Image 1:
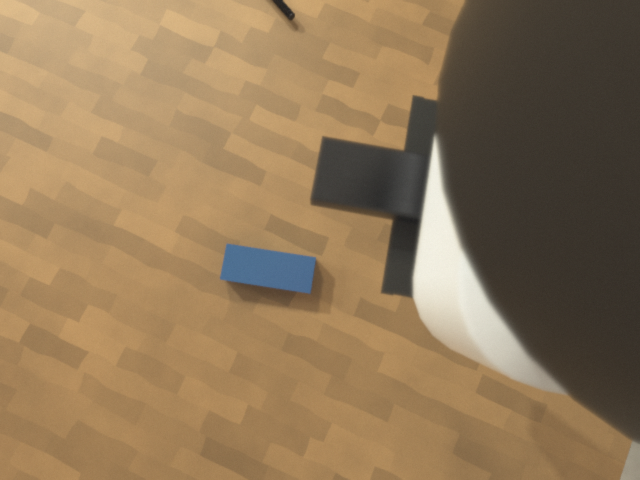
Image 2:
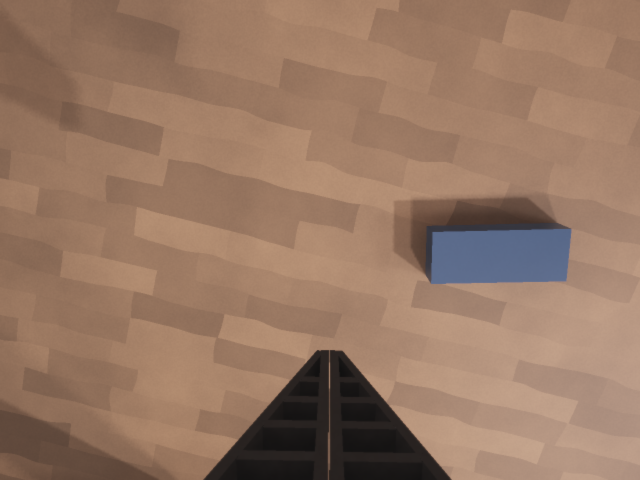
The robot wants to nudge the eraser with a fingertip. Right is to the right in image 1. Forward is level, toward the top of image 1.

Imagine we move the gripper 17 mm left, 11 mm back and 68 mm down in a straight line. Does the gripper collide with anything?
No.
